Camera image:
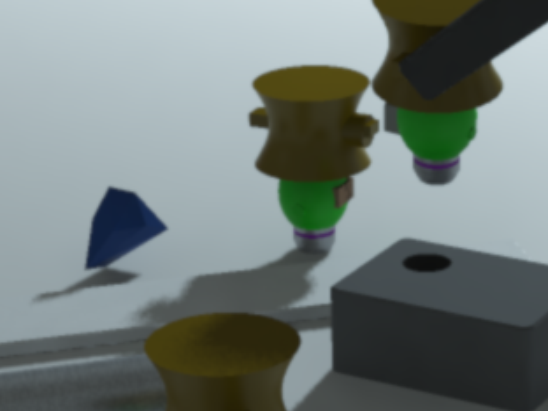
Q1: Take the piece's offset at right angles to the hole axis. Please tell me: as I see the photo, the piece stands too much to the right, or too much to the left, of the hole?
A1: Too much to the right
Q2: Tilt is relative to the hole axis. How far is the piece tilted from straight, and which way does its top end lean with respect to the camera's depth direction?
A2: 8 degrees, top end toward the camera
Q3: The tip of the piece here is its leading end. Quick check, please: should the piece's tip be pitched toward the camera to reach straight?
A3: Yes
